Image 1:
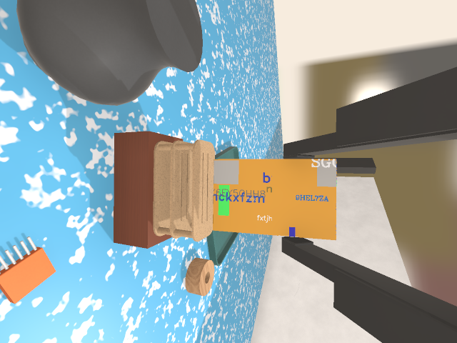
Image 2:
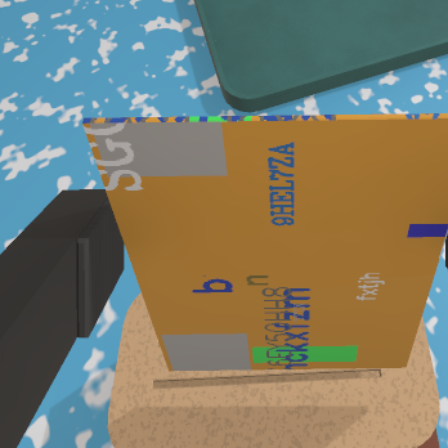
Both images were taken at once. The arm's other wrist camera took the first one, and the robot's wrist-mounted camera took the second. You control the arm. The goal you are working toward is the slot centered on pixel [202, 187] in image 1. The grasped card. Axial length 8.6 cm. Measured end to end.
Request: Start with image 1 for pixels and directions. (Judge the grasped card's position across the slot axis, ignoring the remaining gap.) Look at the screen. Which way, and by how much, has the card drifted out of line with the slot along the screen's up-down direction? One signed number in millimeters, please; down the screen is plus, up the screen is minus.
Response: +4.8 mm

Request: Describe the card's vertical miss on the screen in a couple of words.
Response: Too far down

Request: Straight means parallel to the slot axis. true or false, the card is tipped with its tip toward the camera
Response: true

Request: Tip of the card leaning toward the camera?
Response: Yes

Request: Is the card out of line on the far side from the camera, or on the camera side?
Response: On the far side from the camera, 0.7 mm.

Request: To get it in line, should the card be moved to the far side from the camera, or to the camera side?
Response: To the camera side, 0.7 mm.
